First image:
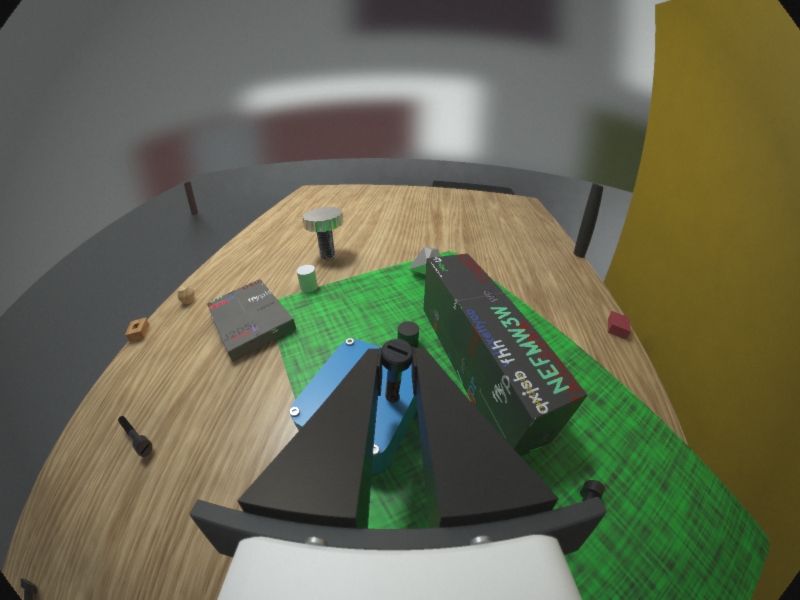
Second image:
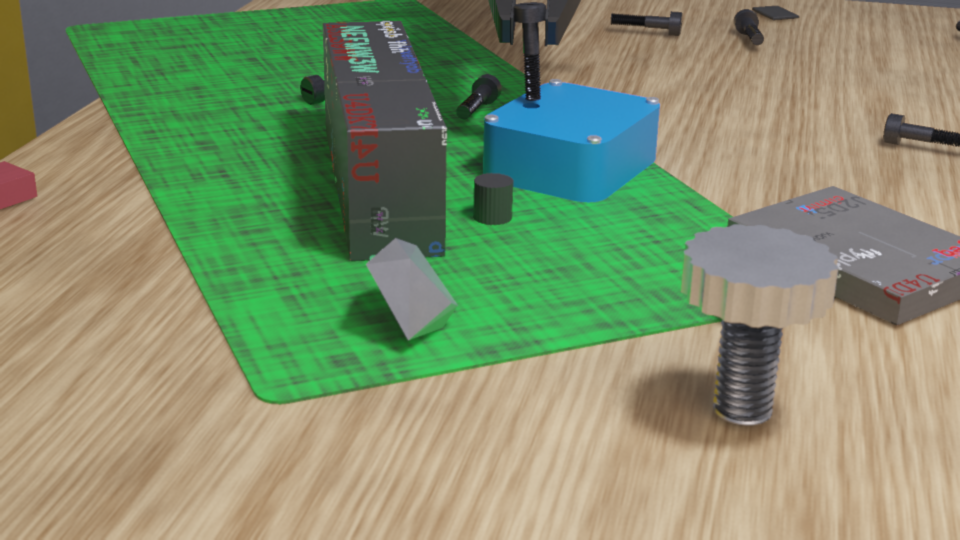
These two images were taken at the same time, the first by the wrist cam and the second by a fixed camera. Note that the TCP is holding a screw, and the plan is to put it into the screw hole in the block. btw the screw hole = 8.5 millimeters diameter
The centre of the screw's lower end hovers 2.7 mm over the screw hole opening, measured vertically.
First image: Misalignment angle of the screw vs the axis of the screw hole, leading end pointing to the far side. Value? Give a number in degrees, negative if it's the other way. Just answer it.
+5.6
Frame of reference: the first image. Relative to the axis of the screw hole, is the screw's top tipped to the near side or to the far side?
Near side
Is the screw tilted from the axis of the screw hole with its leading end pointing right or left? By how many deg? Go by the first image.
4.3 deg left
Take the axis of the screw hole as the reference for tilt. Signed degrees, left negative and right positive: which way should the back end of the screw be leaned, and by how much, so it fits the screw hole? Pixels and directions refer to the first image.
-4.3°
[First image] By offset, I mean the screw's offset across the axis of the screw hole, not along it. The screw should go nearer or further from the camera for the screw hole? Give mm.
Further, 1.6 mm.
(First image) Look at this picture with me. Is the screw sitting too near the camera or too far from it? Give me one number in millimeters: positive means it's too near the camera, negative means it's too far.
+1.6 mm
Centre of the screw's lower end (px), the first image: [391, 396]
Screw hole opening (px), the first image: [393, 396]
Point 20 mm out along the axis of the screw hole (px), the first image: [392, 376]
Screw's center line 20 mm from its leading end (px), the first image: [393, 378]
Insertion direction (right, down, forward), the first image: [0.00, 0.80, 0.60]
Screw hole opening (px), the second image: [531, 105]
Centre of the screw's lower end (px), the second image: [533, 99]
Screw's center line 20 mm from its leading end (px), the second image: [531, 57]
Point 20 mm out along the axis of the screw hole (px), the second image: [532, 65]
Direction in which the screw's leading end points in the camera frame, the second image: [0.05, 0.94, 0.33]
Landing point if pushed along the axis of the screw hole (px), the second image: [533, 104]
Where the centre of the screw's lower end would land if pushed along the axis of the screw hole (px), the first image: [391, 399]
